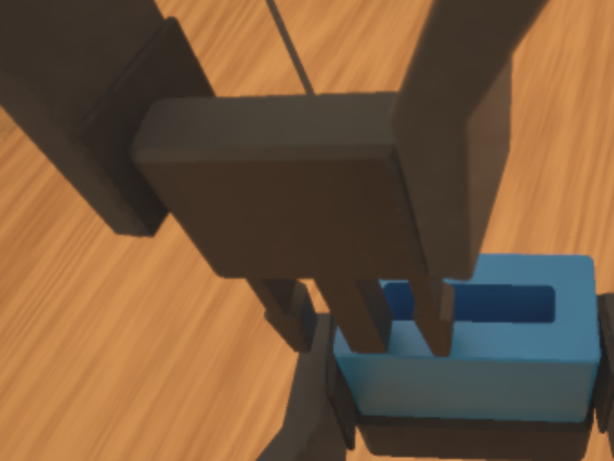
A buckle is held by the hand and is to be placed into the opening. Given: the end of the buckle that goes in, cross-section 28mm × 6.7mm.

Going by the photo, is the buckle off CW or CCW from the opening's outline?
It's off 2° CW.
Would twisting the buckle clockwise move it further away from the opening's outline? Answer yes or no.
Yes
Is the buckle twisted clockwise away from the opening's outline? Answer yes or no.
Yes
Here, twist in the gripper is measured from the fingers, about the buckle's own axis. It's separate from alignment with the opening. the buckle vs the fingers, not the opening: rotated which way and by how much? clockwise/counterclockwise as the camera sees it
counterclockwise, 9°
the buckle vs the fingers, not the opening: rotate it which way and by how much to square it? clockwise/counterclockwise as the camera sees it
clockwise, 9°
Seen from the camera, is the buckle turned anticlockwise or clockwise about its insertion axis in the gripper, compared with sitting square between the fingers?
Anticlockwise
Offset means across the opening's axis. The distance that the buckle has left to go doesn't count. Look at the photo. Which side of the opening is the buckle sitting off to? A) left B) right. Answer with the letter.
A
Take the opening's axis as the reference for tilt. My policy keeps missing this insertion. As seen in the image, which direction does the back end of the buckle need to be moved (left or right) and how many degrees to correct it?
Right, 4 degrees
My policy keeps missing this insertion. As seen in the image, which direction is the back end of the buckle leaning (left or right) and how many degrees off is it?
Left, 4 degrees
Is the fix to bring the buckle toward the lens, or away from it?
Away from the lens, 3 mm.
